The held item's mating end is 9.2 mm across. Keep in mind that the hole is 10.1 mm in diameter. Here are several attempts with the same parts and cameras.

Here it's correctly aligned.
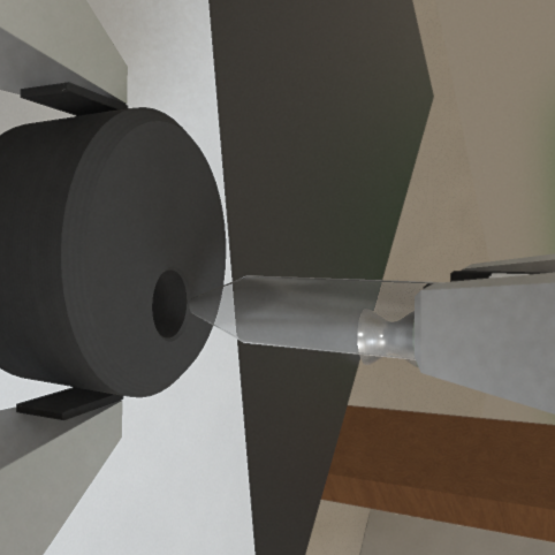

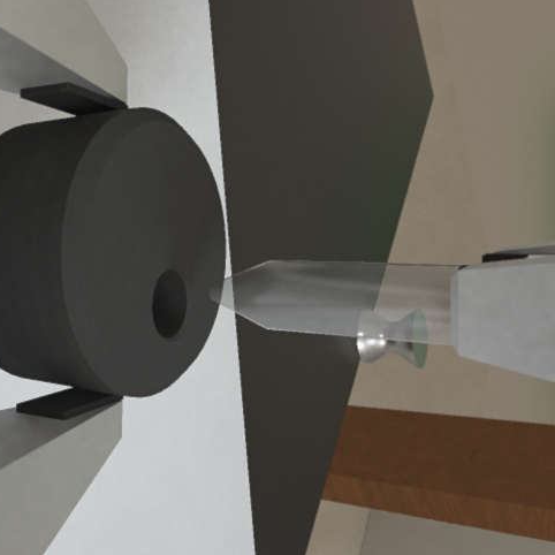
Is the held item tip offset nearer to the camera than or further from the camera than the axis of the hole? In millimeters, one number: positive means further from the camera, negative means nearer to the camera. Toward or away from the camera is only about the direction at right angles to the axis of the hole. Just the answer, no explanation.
0
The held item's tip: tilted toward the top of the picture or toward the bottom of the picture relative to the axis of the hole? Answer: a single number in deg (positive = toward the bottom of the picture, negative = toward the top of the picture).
0

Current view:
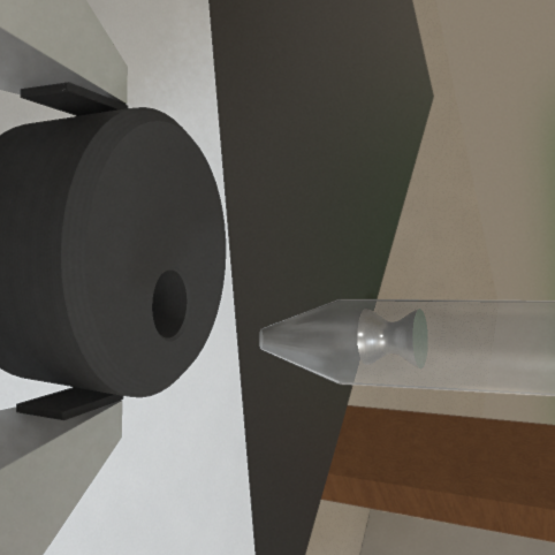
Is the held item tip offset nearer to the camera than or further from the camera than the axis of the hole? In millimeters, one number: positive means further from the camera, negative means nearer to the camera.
-14
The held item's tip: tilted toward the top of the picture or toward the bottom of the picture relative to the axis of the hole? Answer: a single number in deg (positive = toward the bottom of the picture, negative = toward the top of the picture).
4

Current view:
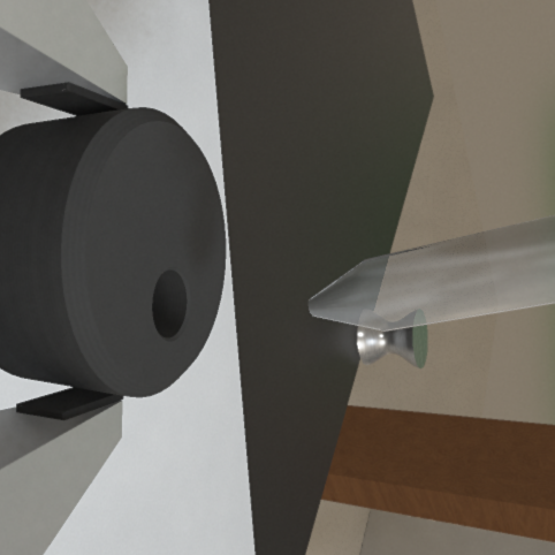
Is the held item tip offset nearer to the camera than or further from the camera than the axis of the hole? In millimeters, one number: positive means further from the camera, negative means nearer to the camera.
3
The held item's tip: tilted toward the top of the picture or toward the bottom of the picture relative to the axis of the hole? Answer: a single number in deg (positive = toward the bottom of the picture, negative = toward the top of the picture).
15

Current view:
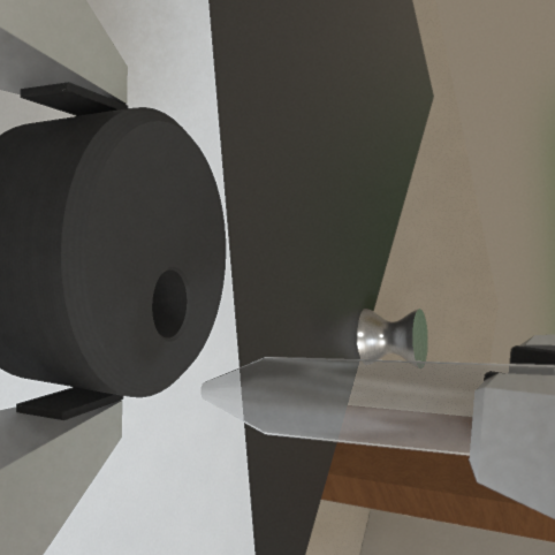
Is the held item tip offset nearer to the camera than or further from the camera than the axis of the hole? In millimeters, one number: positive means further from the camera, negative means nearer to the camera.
-8
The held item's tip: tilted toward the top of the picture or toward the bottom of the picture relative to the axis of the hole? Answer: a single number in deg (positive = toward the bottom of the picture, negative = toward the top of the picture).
5

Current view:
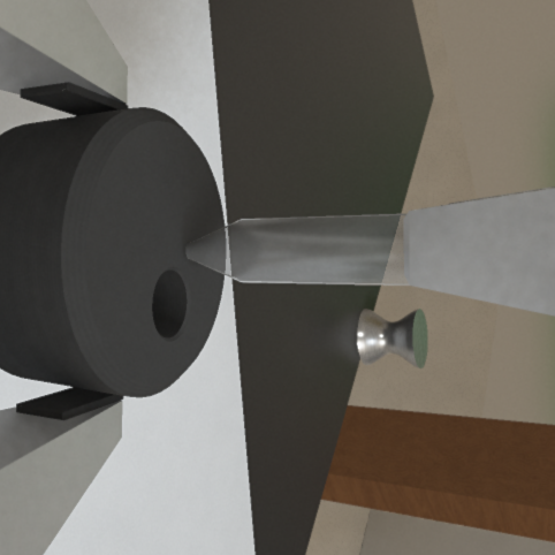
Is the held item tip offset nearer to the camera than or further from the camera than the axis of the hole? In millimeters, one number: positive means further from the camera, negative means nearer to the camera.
4
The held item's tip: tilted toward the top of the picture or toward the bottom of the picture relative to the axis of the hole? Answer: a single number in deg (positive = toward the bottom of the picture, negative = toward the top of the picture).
1

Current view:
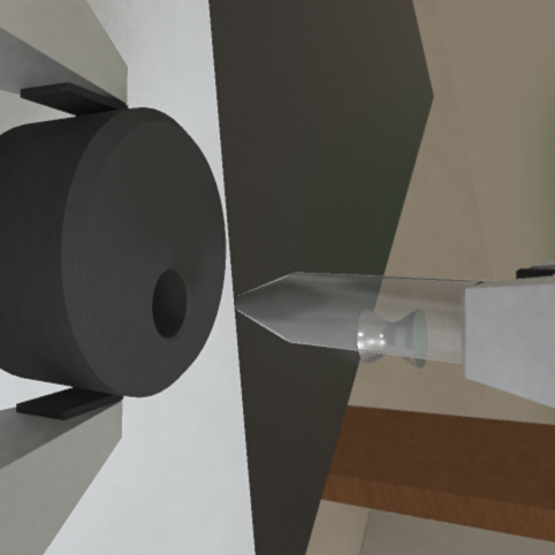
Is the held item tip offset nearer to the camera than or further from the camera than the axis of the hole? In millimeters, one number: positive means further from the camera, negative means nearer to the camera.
1
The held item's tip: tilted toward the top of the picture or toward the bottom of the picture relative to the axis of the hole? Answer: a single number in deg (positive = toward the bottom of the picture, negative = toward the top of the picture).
-1

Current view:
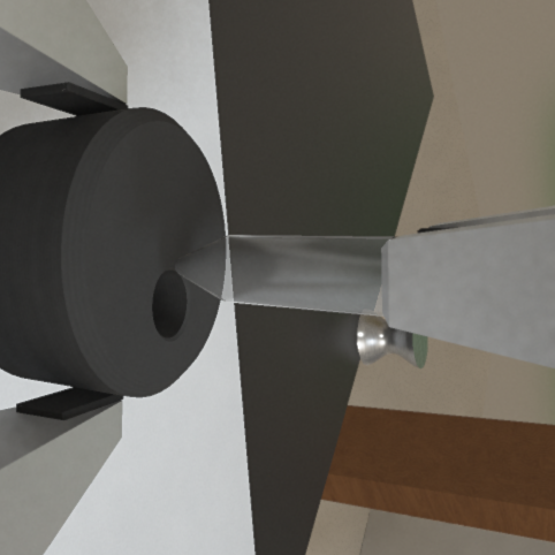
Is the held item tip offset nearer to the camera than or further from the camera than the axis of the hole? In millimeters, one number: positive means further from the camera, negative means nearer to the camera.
-1
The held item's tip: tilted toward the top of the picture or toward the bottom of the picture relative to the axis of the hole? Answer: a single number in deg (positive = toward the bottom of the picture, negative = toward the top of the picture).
-1
